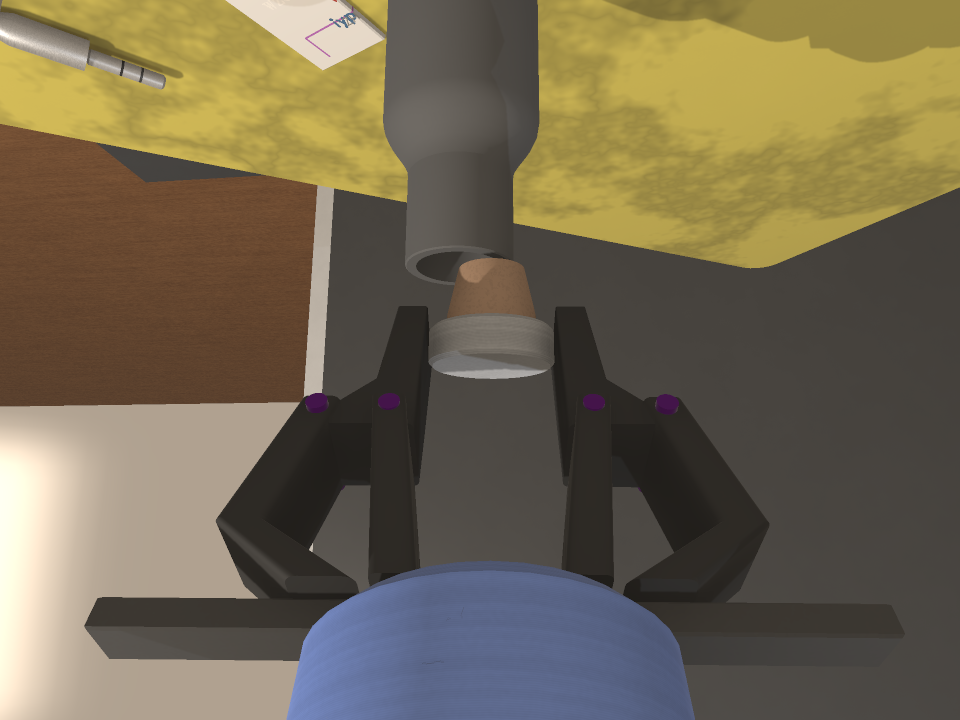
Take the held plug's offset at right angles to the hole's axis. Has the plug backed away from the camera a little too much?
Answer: No

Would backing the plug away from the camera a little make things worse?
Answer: No

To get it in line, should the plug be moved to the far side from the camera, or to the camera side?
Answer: To the far side from the camera, 3.4 mm.

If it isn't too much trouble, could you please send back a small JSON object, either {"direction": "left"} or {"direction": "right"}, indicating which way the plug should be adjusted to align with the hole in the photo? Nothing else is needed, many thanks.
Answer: {"direction": "left"}
